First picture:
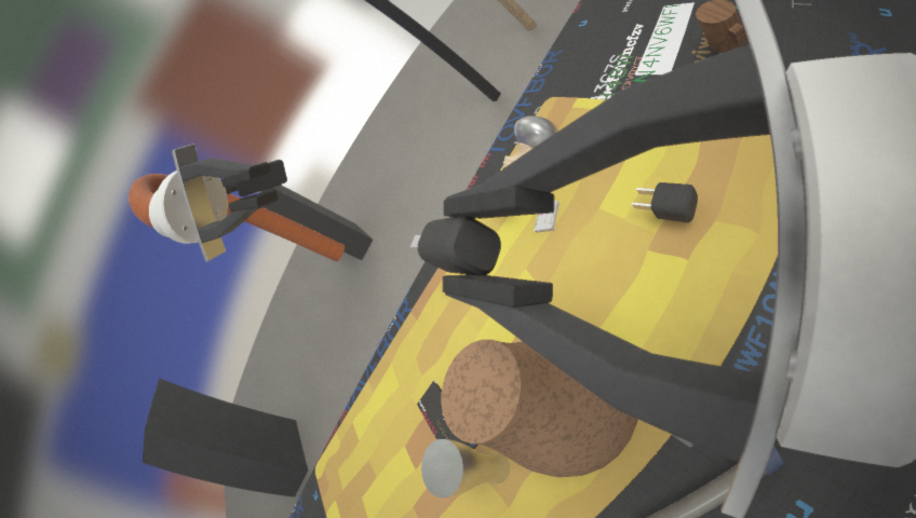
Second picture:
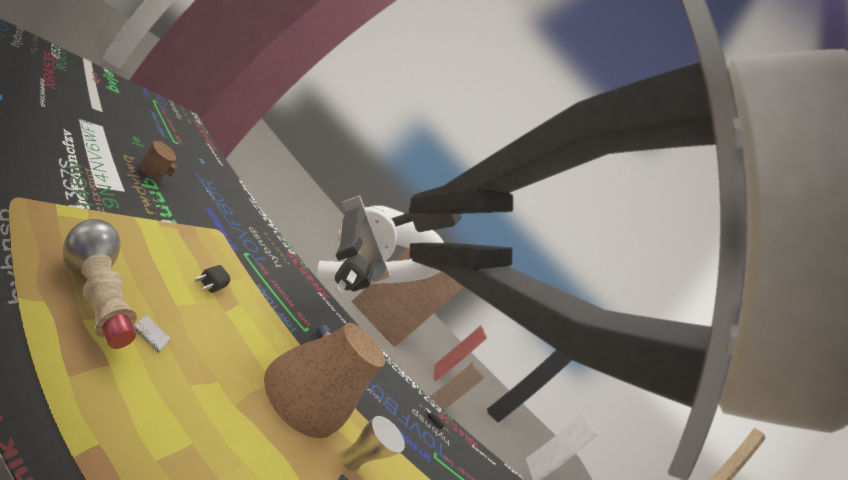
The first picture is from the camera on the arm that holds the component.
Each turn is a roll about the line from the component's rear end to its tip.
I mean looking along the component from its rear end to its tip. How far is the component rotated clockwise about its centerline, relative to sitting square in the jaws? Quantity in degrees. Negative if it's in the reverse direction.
23.7
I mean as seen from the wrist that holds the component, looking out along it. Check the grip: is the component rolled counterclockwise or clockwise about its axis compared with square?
clockwise
